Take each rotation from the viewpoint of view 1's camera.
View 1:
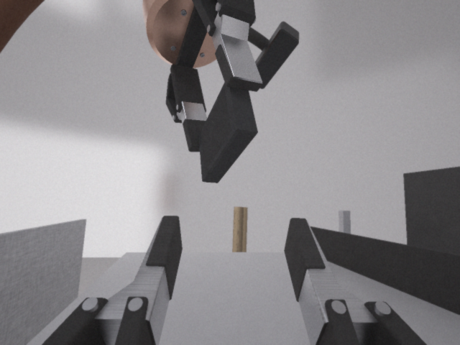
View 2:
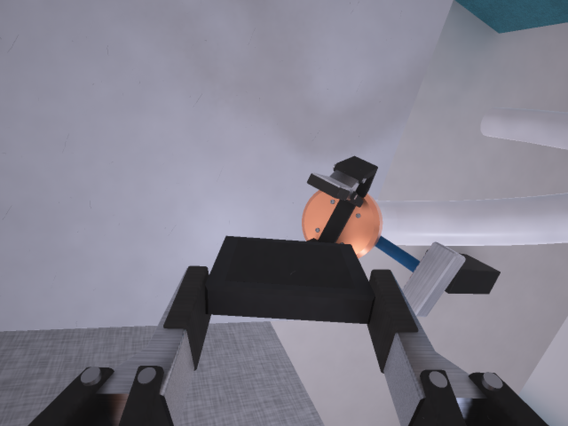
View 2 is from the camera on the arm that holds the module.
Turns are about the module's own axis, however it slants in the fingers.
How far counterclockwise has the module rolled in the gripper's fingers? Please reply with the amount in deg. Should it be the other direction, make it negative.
3
